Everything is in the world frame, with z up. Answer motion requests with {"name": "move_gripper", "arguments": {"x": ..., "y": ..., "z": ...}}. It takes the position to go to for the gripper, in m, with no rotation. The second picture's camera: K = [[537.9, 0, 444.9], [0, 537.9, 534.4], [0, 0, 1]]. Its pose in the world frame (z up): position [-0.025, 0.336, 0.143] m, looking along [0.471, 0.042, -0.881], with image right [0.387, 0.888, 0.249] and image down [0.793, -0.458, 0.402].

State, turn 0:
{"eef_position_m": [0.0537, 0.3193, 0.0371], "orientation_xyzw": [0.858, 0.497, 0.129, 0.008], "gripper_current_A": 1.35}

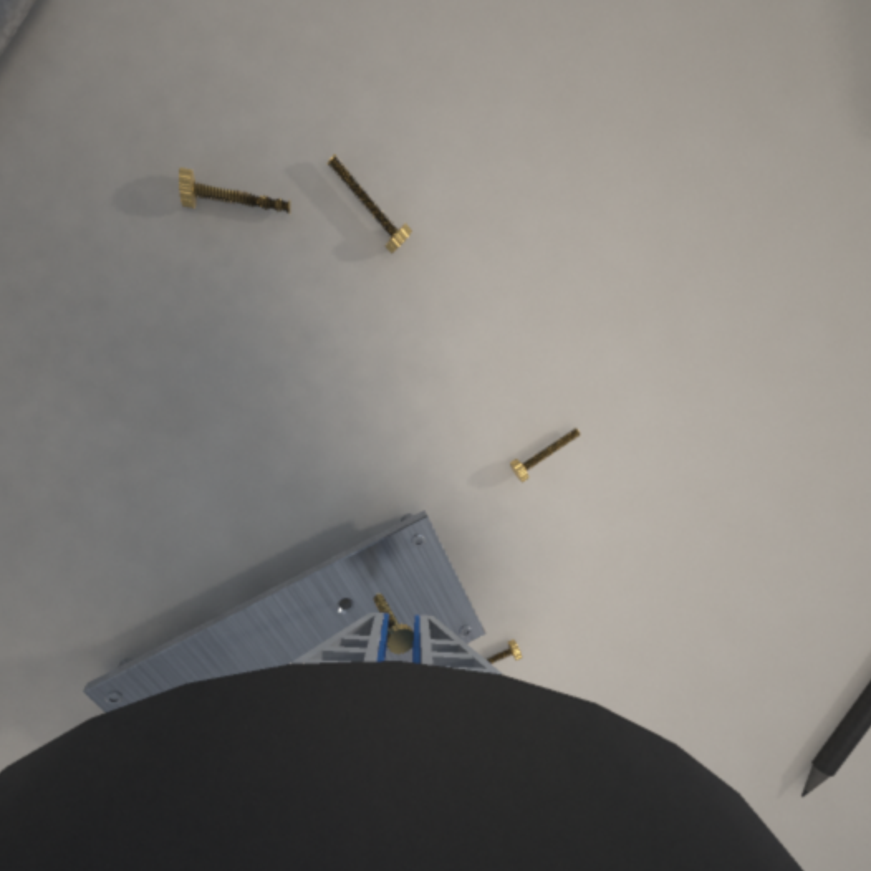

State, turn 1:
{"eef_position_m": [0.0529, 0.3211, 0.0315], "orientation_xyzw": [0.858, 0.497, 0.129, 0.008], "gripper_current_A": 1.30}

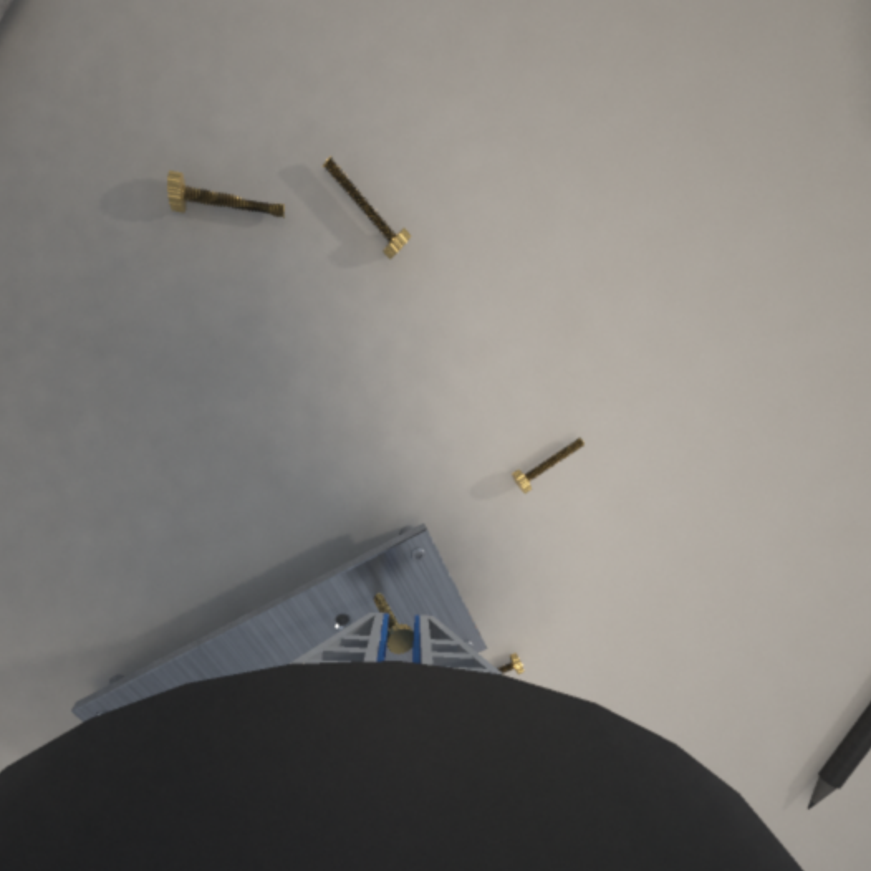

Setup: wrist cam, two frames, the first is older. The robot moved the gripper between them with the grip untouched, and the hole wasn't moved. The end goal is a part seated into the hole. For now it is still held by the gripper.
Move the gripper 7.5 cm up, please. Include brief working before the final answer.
Now at [0.0529, 0.3211, 0.0315]
Move by [0.0000, 0.0000, 0.0750]
x: 0.0529 + 0.0000 = 0.0529
y: 0.3211 + 0.0000 = 0.3211
z: 0.0315 + 0.0750 = 0.1065
Final answer: {"name": "move_gripper", "arguments": {"x": 0.0529, "y": 0.3211, "z": 0.1065}}

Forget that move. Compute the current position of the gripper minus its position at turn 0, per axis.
[-0.0008, 0.0018, -0.0056]

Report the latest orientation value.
[0.858, 0.497, 0.129, 0.008]
